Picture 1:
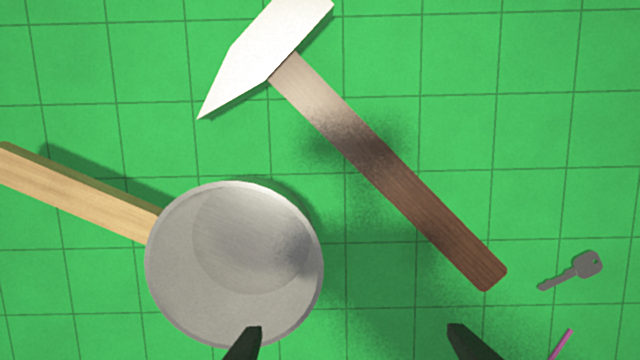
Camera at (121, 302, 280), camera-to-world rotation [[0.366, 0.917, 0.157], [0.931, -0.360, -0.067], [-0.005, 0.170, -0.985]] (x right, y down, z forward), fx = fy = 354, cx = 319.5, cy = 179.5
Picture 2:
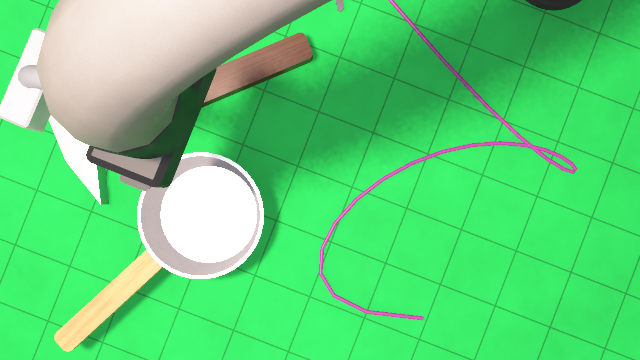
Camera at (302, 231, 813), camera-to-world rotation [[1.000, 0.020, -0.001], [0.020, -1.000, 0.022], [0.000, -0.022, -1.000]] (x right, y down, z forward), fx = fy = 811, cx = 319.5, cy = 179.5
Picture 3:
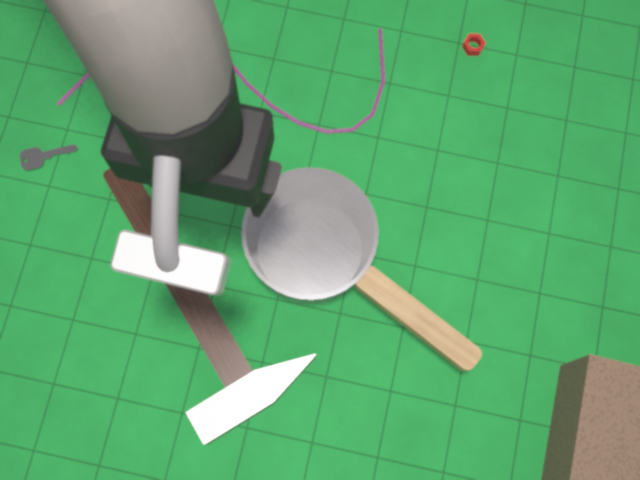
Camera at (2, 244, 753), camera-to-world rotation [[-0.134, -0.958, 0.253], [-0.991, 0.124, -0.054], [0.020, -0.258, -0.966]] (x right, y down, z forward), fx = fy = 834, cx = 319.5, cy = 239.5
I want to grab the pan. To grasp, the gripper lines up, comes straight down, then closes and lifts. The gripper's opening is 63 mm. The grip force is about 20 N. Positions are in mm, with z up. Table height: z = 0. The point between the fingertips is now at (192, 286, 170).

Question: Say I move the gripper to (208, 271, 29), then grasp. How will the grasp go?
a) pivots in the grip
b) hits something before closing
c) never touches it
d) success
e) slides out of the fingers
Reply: d

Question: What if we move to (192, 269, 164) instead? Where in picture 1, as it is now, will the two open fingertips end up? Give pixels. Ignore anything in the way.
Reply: (222, 339) and (397, 337)
